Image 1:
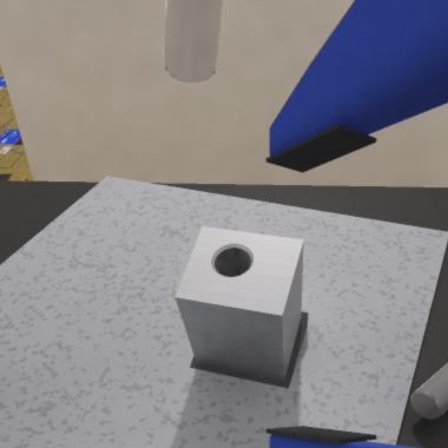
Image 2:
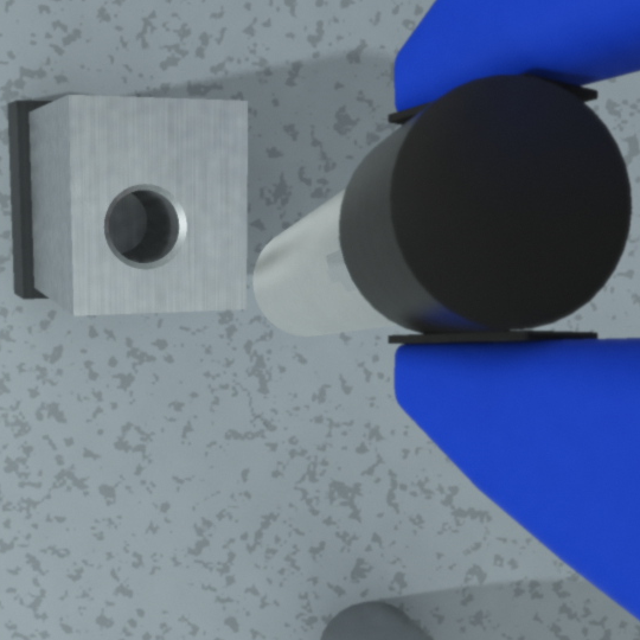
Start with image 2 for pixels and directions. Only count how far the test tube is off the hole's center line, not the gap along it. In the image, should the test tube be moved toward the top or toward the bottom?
Top
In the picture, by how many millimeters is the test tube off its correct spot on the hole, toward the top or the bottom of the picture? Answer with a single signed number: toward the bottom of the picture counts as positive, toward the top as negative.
+3.6 mm
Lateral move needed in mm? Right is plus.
-0.9 mm
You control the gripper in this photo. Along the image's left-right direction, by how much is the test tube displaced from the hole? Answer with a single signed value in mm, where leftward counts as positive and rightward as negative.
-0.9 mm
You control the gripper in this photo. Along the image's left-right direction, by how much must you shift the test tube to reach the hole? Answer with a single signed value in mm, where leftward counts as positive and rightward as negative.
+0.9 mm
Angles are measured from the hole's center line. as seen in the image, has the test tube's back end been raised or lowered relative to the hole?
it's been raised.
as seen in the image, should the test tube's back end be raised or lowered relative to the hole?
it should be lowered.
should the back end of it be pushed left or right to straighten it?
right
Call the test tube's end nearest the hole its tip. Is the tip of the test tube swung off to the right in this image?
Yes.
